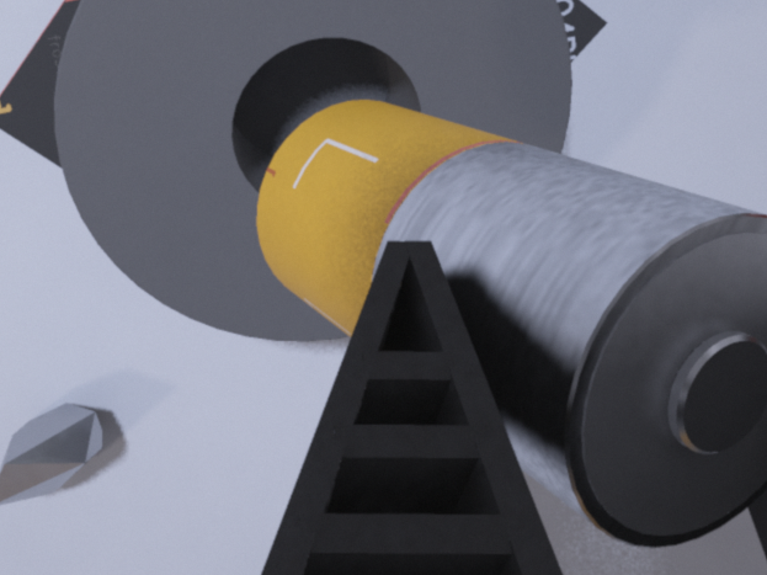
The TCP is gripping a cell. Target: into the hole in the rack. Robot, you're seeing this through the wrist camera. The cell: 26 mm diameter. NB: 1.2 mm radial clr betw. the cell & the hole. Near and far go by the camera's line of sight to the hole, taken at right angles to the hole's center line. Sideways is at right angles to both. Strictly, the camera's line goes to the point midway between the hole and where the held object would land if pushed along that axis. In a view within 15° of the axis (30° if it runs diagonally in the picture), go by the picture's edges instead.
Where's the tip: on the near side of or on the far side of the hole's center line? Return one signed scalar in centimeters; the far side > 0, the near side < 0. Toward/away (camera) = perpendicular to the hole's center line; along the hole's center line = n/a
-0.05
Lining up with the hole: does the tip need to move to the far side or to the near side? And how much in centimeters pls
far side, 0.05 cm
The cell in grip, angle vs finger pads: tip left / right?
left
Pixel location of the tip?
[351, 203]
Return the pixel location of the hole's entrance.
[326, 130]
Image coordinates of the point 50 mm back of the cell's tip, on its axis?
[712, 388]
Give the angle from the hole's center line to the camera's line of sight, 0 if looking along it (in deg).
23 deg
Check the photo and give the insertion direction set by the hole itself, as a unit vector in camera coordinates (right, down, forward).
[-0.01, -0.38, 0.92]
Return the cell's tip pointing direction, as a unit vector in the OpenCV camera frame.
[-0.35, -0.22, 0.91]
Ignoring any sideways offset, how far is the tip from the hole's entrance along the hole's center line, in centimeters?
2.61 cm
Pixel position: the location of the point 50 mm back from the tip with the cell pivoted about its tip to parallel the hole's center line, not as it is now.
[481, 504]
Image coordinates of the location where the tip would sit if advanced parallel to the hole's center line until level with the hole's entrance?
[319, 129]
